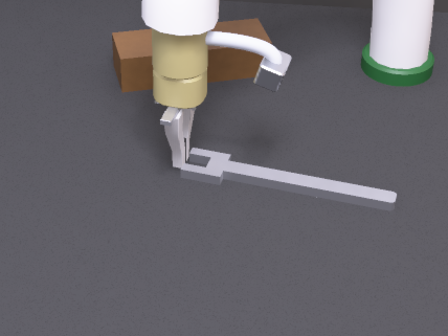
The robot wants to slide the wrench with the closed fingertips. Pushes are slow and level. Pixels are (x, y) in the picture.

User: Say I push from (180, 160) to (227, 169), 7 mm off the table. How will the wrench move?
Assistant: It slides along with almost no turn.
